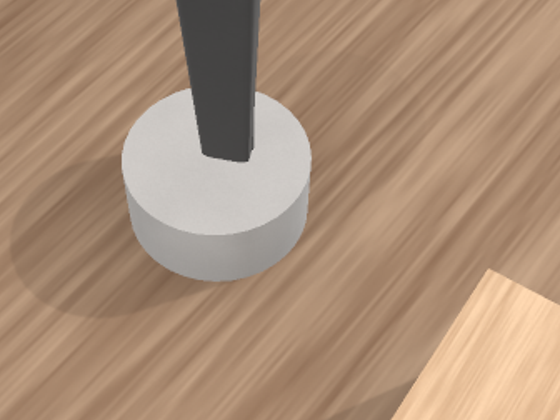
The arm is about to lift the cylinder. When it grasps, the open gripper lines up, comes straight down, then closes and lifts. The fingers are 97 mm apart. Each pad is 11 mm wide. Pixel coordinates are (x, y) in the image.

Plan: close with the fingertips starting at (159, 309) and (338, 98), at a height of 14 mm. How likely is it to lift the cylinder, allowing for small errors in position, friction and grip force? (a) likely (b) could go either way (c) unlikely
a
